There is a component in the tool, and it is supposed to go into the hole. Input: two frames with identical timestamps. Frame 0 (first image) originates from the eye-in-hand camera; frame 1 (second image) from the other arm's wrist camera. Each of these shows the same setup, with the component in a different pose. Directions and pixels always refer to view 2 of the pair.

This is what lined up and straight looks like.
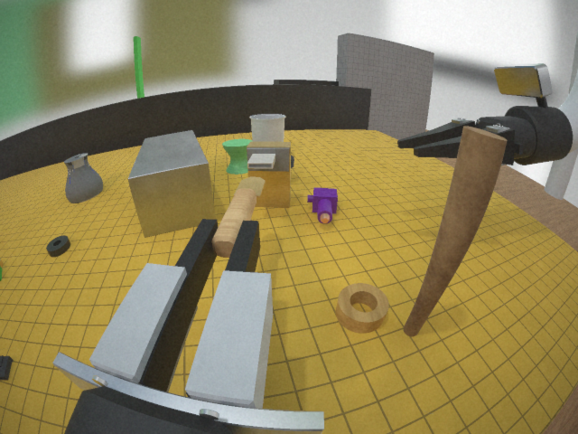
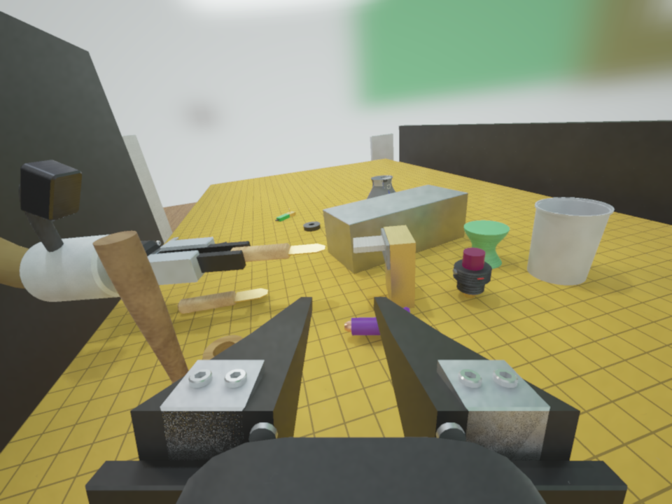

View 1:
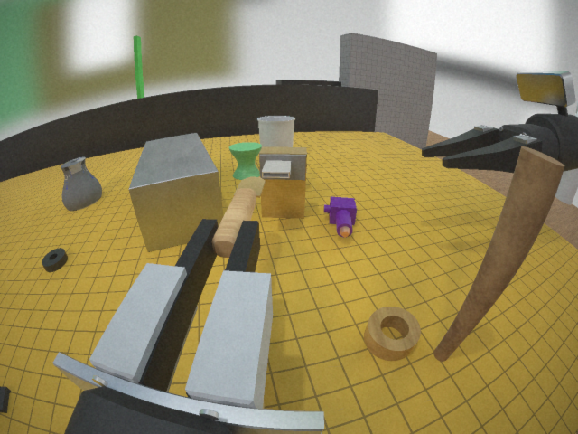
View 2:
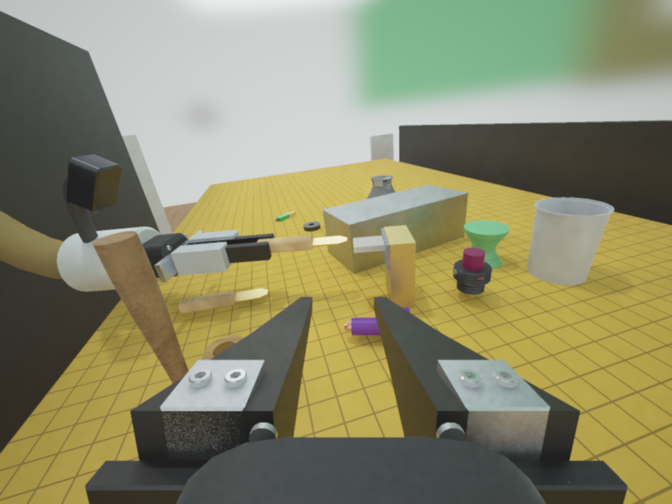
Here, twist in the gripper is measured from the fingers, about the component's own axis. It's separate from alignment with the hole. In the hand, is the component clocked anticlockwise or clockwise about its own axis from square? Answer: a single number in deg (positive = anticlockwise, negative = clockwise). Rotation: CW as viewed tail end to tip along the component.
0
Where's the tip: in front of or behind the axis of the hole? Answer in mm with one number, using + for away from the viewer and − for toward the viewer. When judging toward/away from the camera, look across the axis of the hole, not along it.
15.2
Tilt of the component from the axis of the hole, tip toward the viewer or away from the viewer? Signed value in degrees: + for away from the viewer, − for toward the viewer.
0
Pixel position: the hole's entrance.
(353, 245)

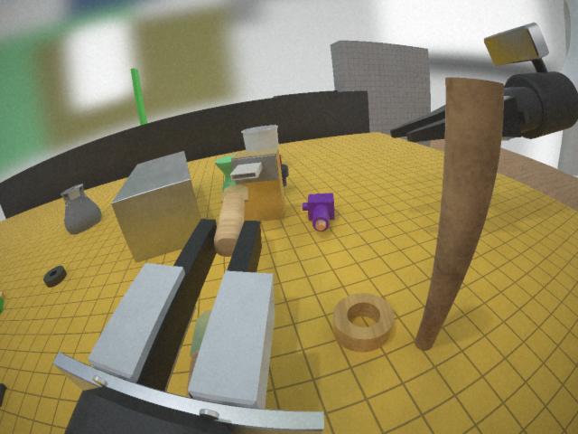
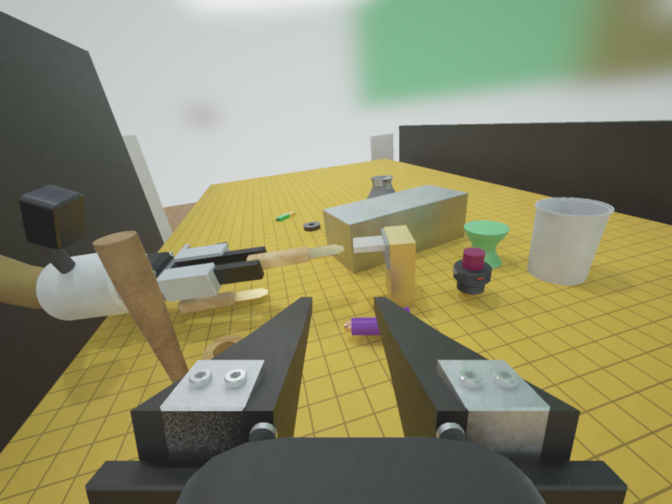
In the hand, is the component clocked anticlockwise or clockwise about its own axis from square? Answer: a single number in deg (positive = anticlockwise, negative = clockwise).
0
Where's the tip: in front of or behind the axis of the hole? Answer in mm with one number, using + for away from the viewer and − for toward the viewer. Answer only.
6.0
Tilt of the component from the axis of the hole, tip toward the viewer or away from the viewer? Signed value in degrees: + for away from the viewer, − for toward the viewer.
10
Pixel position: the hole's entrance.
(353, 245)
